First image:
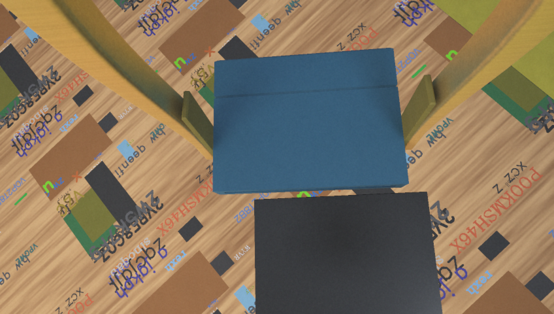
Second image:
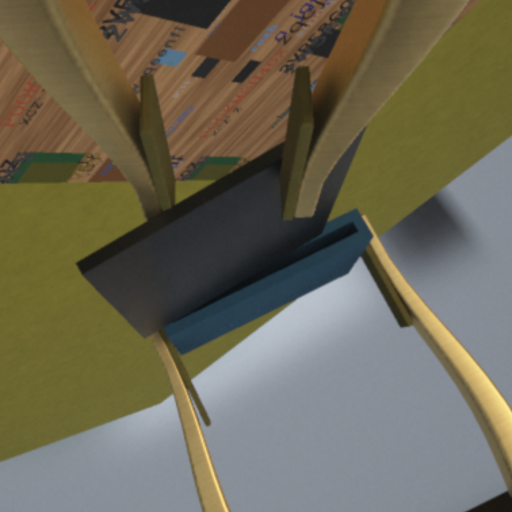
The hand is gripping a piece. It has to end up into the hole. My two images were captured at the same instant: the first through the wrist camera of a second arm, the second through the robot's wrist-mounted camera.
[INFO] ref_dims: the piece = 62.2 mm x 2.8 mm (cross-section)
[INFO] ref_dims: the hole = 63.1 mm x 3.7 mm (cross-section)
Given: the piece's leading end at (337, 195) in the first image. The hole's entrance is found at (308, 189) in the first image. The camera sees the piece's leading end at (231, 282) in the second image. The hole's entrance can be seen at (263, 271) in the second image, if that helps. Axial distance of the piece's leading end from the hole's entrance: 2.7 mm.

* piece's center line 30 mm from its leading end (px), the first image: (342, 282)
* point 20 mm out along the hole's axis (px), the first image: (311, 245)
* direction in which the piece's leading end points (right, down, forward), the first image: [-0.03, -0.97, 0.22]
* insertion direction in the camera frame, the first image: [-0.03, -0.97, 0.22]
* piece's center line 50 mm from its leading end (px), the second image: (229, 238)
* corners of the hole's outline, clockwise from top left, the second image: (167, 312), (352, 221), (358, 231), (173, 322)
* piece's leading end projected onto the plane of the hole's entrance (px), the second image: (231, 284)
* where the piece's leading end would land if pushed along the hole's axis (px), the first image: (336, 188)

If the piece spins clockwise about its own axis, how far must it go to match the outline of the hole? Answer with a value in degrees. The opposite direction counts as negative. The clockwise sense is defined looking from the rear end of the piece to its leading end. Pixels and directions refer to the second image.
5

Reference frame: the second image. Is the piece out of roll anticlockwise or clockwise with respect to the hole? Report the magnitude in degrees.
anticlockwise, 5 deg

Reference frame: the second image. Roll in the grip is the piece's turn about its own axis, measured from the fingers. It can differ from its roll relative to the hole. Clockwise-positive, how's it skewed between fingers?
-30°

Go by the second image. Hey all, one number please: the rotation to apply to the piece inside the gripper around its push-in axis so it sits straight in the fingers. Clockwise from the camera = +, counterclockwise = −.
30°

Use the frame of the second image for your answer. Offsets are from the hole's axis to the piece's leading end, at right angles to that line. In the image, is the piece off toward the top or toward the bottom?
Bottom

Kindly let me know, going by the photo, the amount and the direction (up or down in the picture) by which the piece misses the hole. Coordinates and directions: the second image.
Down, 3.6 mm

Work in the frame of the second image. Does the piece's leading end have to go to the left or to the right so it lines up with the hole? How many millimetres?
right, 9.8 mm

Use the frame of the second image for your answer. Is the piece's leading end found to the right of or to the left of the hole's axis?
left

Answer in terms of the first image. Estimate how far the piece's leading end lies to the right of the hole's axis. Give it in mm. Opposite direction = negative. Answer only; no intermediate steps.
10.4
